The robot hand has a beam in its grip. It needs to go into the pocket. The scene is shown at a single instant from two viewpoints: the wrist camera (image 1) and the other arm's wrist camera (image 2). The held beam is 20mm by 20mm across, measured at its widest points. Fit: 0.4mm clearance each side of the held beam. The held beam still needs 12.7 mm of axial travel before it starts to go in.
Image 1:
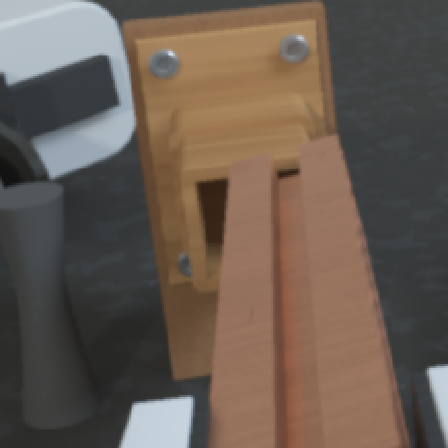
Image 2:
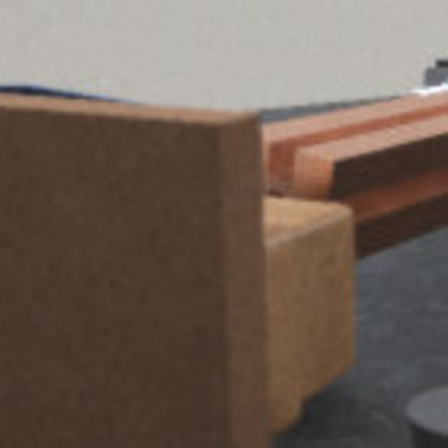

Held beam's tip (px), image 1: (298, 198)
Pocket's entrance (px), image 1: (254, 224)
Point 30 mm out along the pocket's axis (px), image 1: (265, 288)
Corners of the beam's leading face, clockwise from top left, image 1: (230, 162), (337, 134), (363, 232), (260, 259)
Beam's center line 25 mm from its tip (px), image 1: (302, 255)
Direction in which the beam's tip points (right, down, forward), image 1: [-0.11, -0.31, 0.95]
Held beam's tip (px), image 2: (275, 203)
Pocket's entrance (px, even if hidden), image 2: (280, 280)
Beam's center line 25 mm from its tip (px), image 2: (354, 181)
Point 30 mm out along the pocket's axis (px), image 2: (367, 238)
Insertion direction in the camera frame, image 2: [-0.42, 0.23, -0.88]
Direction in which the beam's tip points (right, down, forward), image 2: [-0.49, 0.20, -0.85]
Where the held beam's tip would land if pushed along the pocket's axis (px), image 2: (234, 219)
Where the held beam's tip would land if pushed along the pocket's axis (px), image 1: (291, 175)
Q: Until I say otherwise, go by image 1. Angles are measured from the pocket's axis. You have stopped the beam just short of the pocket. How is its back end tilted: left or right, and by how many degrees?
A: Left, 4°
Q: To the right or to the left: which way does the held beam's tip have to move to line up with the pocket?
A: Left
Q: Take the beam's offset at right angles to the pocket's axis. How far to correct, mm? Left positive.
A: 9.2 mm
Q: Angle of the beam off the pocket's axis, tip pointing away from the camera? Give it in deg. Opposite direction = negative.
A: -1
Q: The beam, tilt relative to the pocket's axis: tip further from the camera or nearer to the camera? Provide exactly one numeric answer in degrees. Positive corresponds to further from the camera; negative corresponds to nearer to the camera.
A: -1
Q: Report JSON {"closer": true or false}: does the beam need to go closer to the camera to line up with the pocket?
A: {"closer": false}
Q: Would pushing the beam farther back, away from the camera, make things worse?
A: No
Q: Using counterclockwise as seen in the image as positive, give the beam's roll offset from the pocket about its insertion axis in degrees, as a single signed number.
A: 9
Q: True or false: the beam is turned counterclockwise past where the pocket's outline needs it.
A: True
